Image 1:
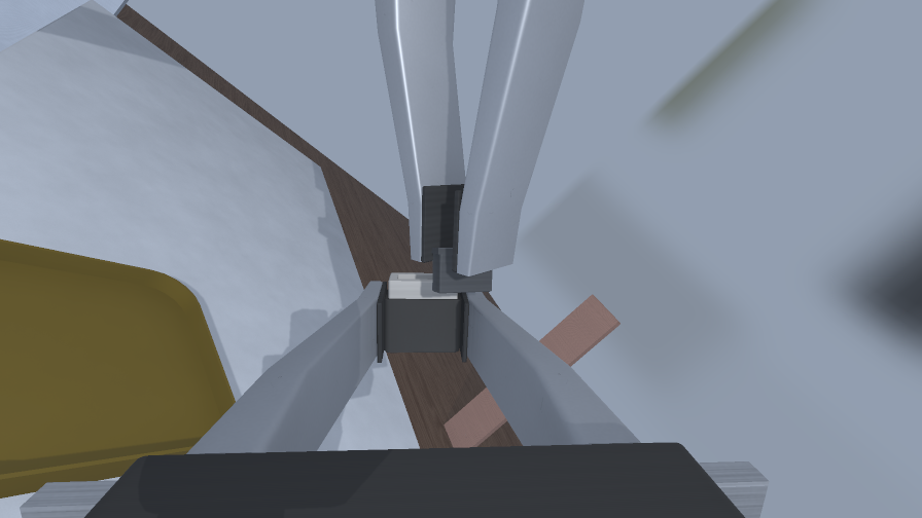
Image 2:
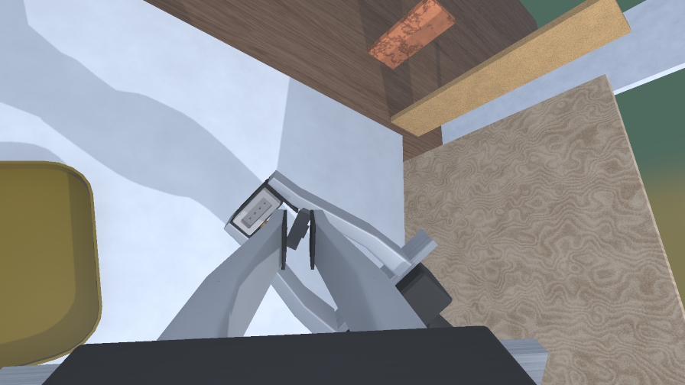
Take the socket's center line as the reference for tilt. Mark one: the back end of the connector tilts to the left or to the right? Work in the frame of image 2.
left
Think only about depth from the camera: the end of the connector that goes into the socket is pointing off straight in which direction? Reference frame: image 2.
Away from the camera
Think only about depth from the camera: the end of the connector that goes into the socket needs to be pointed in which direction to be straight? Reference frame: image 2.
Toward the camera
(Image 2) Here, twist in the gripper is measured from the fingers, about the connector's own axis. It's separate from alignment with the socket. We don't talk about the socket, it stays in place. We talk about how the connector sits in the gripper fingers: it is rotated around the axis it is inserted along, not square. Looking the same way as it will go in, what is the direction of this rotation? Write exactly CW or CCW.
CW
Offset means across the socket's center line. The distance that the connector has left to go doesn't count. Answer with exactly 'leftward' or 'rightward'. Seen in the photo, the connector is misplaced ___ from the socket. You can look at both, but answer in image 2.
rightward
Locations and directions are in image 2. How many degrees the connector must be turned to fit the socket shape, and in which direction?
20.2° clockwise
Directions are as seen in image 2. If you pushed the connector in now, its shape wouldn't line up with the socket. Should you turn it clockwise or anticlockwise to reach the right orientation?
Turn it clockwise.
